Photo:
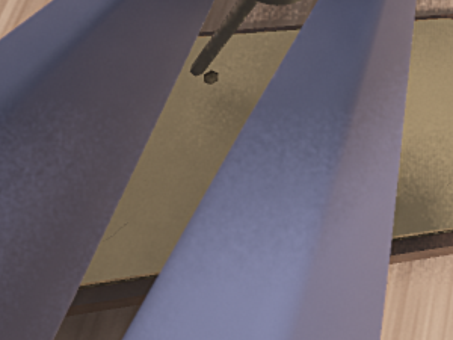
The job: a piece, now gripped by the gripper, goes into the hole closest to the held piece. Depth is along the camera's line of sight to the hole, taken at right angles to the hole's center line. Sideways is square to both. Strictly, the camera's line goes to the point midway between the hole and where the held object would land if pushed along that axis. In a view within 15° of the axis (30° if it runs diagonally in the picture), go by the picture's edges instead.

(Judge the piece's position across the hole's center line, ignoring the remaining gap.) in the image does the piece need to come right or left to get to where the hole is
right

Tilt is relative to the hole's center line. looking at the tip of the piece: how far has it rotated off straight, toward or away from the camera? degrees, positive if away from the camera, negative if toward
+13°

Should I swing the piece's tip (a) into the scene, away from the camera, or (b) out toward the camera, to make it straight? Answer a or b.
b

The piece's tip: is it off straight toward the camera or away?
Away, by 13°.

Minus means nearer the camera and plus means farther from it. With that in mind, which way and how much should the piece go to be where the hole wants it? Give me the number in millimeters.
+1.0 mm

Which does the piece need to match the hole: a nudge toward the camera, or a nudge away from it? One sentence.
It needs a nudge away from the camera.

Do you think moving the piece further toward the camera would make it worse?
Yes

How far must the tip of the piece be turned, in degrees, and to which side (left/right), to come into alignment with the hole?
15 degrees, right
